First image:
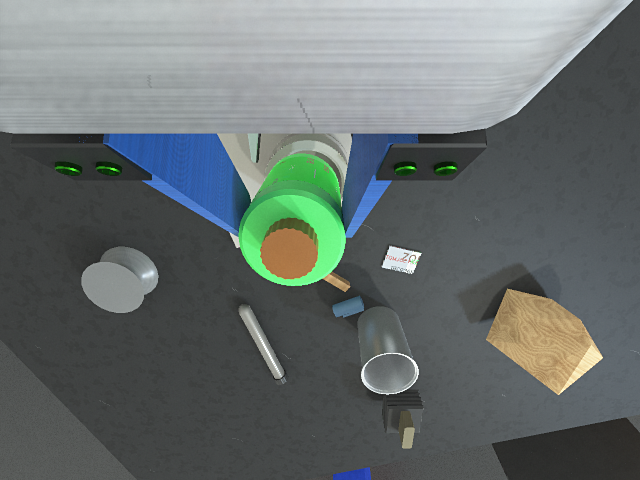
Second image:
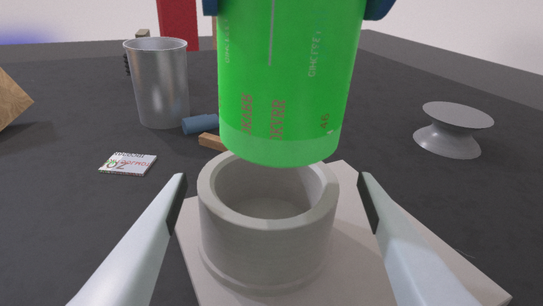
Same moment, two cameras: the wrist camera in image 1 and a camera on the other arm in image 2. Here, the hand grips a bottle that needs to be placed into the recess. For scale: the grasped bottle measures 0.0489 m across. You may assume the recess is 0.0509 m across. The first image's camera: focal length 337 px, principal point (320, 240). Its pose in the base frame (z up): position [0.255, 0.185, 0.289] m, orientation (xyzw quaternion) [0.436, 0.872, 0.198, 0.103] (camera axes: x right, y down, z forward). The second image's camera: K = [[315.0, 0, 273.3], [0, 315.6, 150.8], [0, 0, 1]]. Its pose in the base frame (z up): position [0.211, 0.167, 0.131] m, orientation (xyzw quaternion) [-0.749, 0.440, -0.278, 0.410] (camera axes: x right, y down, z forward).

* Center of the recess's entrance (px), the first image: (307, 185)
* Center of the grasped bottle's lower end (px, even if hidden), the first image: (302, 189)
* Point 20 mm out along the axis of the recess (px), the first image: (306, 193)
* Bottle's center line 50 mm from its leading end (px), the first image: (297, 216)
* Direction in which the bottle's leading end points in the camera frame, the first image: [0.02, -0.43, 0.90]
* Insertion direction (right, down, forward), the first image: [0.01, -0.44, 0.90]
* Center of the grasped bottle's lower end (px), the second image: (278, 137)
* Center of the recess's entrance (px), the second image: (269, 178)
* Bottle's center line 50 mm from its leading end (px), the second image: (289, 7)
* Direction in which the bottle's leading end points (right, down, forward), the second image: [-0.07, 0.85, 0.52]
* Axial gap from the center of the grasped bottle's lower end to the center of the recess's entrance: 24.1 mm
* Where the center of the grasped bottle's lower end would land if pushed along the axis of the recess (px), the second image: (275, 184)
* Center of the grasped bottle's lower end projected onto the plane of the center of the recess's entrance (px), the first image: (304, 179)
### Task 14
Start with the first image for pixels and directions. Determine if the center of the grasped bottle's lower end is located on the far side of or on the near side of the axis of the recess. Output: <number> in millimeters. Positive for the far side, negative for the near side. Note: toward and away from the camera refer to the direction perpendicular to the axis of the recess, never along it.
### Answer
-4.0
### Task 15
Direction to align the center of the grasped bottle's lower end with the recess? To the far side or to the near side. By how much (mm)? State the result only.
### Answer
Far side, 4.0 mm
